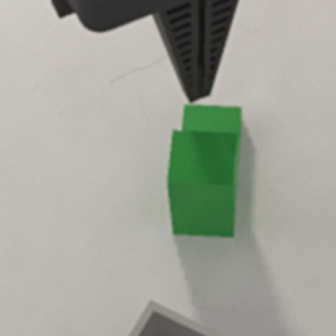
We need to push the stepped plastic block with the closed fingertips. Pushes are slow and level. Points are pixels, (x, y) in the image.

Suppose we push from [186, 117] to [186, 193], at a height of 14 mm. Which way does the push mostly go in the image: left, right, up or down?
down

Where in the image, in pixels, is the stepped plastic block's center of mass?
[205, 175]

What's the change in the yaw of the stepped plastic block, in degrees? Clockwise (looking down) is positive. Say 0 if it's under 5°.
-30
